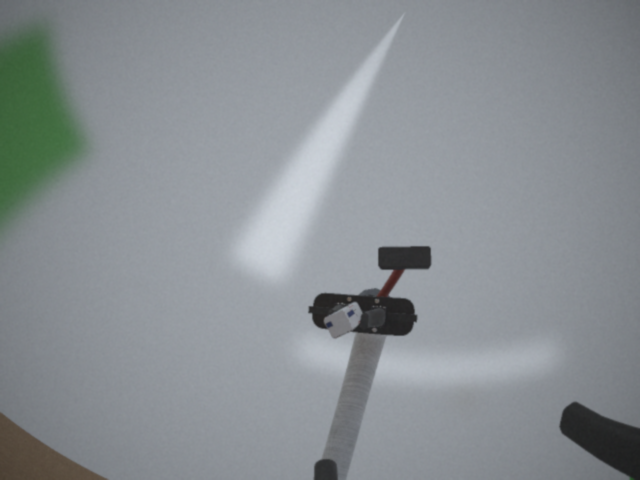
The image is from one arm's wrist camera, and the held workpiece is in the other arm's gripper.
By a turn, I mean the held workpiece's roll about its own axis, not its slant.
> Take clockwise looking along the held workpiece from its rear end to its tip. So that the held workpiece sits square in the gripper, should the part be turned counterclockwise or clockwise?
Counterclockwise
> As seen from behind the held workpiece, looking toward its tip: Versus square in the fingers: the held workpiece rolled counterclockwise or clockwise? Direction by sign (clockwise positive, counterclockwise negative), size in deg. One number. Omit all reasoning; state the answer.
+31
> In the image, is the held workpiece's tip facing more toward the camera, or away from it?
Toward
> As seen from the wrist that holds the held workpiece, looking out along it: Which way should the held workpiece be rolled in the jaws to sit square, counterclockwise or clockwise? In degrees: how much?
Counterclockwise, 31°
